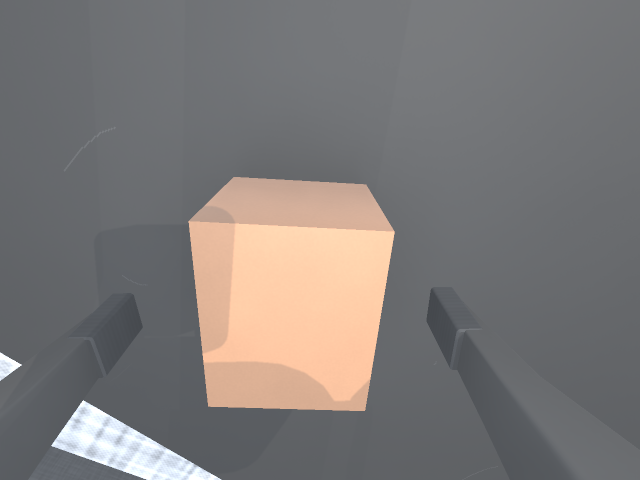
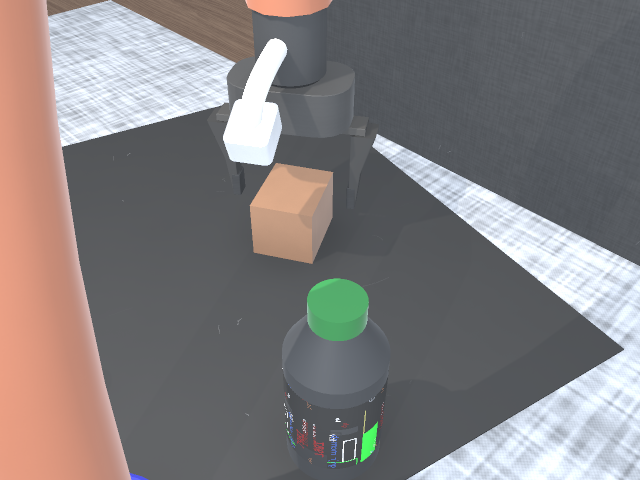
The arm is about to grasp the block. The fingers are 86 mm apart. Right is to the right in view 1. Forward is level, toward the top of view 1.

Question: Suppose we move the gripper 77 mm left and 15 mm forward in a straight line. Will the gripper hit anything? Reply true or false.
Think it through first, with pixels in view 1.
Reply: Path of the gripper's tip: [284, 307] to [4, 266]
Height above the table: 42 mm to 42 mm
After 16 mm, a finger hits the block at [382, 293].
Answer: true
